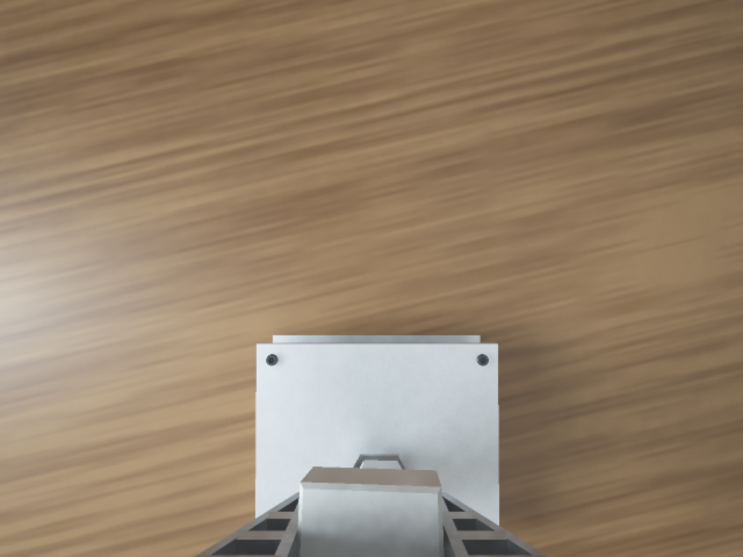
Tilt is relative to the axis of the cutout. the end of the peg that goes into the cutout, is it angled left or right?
right
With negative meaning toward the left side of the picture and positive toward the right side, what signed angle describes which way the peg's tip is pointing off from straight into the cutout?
+4°
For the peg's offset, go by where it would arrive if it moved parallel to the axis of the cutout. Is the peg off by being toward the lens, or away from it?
Toward the lens, 2.8 mm.
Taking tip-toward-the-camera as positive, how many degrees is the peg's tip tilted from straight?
-12 degrees
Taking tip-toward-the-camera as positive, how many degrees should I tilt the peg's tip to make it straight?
12 degrees
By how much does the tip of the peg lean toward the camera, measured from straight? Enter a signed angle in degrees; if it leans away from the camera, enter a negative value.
-12°
